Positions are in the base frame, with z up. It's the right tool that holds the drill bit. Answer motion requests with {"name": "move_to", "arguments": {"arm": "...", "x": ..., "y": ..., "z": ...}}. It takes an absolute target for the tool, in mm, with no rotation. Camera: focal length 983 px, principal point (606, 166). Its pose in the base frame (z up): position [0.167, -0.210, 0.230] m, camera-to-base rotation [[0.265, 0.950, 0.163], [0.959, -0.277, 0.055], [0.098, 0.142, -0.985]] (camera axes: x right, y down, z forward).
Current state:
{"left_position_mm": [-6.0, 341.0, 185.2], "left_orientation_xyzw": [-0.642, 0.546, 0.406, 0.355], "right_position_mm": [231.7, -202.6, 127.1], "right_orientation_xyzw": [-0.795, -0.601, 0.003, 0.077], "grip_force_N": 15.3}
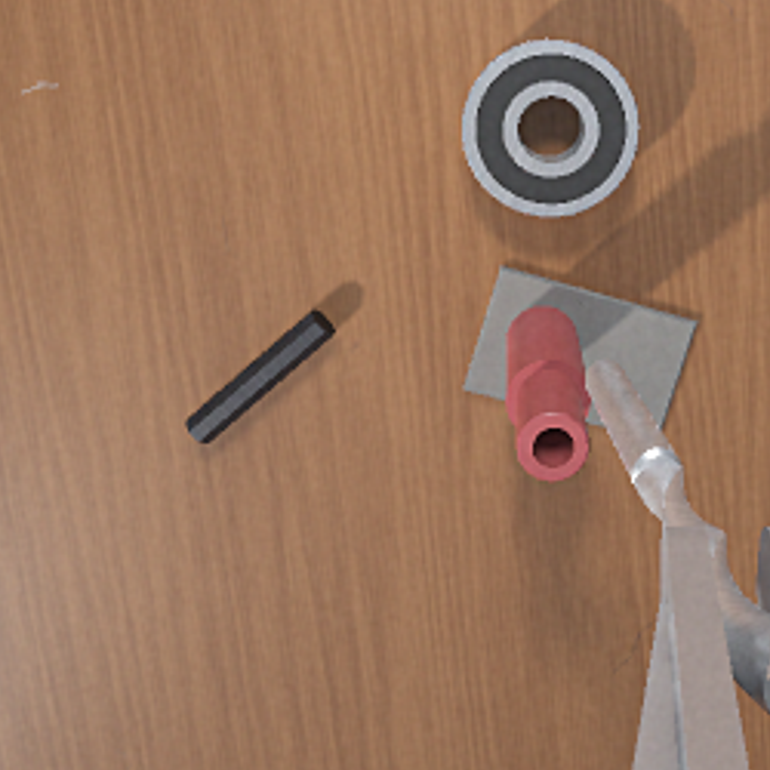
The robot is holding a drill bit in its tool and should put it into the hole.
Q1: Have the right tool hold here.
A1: {"name": "move_to", "arguments": {"arm": "right", "x": 231.7, "y": -202.6, "z": 127.1}}
